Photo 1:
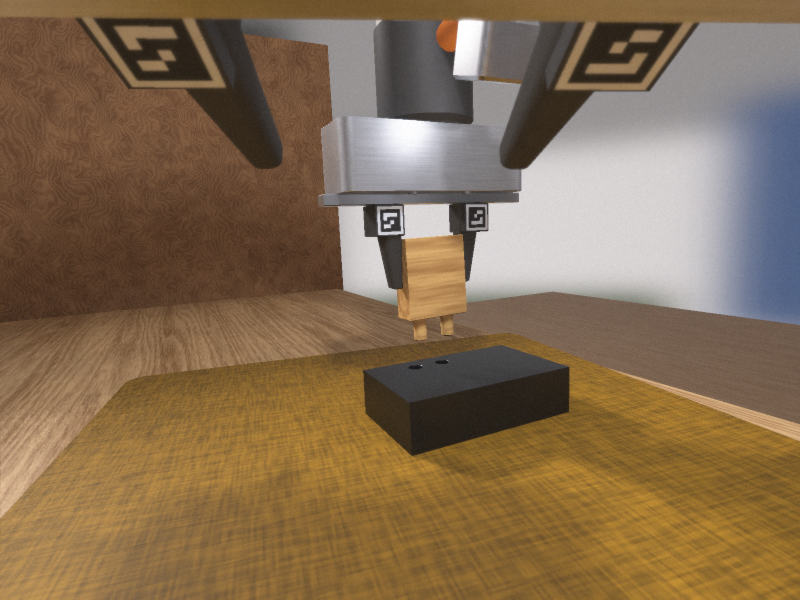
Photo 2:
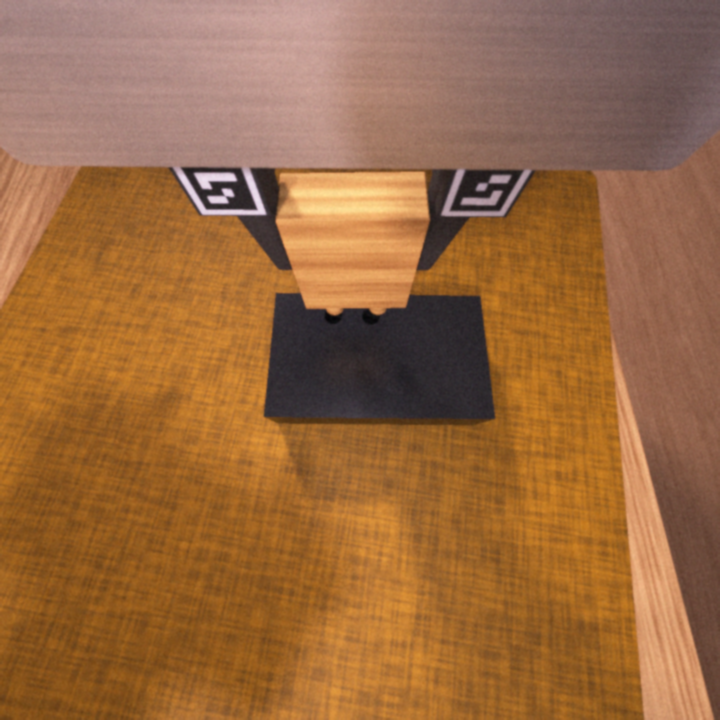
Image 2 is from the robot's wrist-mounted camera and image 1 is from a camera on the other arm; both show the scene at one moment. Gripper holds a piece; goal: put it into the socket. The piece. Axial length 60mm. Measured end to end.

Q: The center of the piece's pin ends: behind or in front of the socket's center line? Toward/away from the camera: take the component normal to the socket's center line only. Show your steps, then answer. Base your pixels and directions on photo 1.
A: Photo 1: tip at [434, 337], socket at [429, 364]
Photo 2: tip at [356, 307], socket at [352, 316]
Let g be the gap along the axis, d the offset away from photo 1's camera, and s the offset to the right in photo 1
s ≈ 3.9 mm
In photo 1 it looks 16.3 mm out along the axis: 0.96 g + 0.29 d = 16.3
In photo 2 it looks 3.8 mm out along the axis: 0.43 g + 0.78 d - 0.46 s = 3.8
Solving: g = 17.8 mm, d = -2.6 mm
So: In front

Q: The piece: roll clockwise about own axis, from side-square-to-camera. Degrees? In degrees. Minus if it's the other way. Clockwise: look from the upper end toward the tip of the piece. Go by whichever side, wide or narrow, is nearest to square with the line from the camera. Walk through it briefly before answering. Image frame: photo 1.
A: Across its tip, its midline runs from [415, 340] to [452, 333]
Square to the camera, that would run from [412, 338] to [456, 335]
So it's rolled about 30° anticlockwise
So: -30

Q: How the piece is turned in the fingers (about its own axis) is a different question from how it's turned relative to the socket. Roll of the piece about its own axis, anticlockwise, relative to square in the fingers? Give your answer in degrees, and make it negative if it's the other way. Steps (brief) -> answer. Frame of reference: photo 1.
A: Across its tip, its midline runs from [415, 340] to [452, 333]
Square in the fingers, that would run from [415, 340] to [452, 333]
So it's rolled about 0°
So: 0

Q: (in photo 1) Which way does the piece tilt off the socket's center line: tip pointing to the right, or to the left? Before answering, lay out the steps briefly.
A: Tip at [434, 337]
50 mm back along its center line: [429, 254]
If it were straight, that would be at [431, 254]
The difference has a component of 2.4 px to the left
At about 1.71 px/mm, that's 2.4 / 1.71 = 1.4 mm
Its upper end leans asin(1.4 / 50) = 2° that way, so its tip points to the right
So: Right
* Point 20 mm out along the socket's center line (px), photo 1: [427, 332]
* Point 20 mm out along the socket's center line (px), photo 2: [351, 295]
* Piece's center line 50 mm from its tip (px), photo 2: [353, 223]
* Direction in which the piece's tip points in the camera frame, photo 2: [0.01, 0.32, 0.95]
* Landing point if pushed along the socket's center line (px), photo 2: [356, 324]
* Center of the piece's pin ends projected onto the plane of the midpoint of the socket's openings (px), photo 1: [435, 365]
